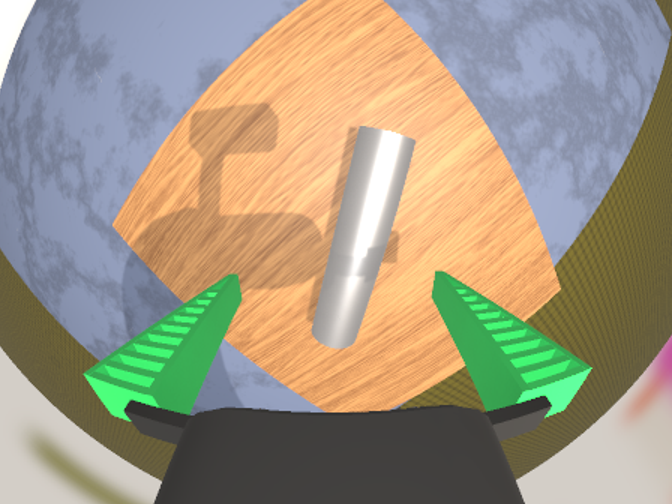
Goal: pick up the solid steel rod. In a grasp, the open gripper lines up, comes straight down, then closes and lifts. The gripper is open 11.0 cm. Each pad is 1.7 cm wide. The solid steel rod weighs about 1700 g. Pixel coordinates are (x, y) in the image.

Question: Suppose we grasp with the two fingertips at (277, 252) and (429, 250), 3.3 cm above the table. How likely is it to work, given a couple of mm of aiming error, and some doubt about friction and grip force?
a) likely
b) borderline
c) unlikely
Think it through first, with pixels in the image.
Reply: Way in: clear.
The fingers overlap it by 0.7 cm from their tips.
They meet a corner or a slope.
That's too steep for friction to hold.
Answer: c
